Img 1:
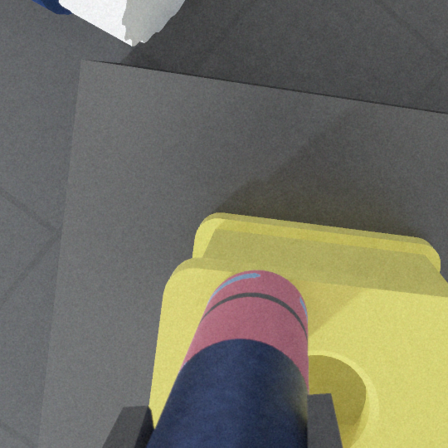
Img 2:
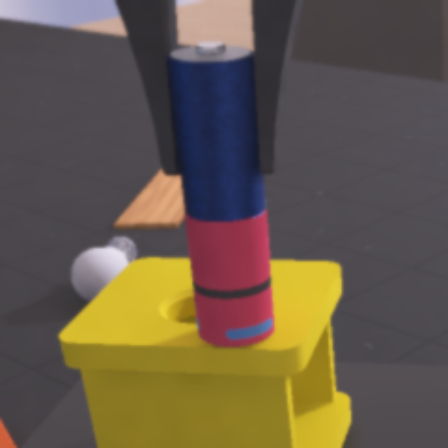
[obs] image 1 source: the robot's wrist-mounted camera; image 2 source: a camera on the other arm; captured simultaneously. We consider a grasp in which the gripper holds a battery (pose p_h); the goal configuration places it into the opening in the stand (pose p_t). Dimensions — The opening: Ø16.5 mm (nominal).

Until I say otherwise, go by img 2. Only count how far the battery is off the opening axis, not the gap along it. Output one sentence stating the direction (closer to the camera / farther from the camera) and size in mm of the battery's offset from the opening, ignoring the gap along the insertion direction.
The battery is 15.9 mm closer to the camera.
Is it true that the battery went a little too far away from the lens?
No
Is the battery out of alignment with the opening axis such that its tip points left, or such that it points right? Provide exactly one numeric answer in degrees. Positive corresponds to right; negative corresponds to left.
-1.8
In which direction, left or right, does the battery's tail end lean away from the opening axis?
Right
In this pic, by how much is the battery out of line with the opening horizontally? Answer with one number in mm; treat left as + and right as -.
-5.0 mm
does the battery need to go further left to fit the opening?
yes
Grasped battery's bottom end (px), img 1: (256, 318)
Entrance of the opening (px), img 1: (314, 413)
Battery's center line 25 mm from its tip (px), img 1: (238, 410)
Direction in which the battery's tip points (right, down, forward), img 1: [-0.07, -0.11, 0.99]
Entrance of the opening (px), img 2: (206, 303)
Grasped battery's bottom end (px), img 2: (236, 332)
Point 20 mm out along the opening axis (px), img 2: (192, 206)
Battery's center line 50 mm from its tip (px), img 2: (210, 52)
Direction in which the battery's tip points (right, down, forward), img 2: [0.01, 0.86, 0.51]
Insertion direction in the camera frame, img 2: [0.04, 0.85, 0.52]
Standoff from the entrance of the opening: 0.4 mm
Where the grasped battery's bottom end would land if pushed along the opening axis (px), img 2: (237, 333)
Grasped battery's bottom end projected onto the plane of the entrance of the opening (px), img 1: (256, 317)
